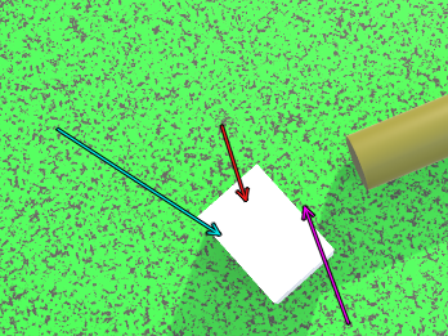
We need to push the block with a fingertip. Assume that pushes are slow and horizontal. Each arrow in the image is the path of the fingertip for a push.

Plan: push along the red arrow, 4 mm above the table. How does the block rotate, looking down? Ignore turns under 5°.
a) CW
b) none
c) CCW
b
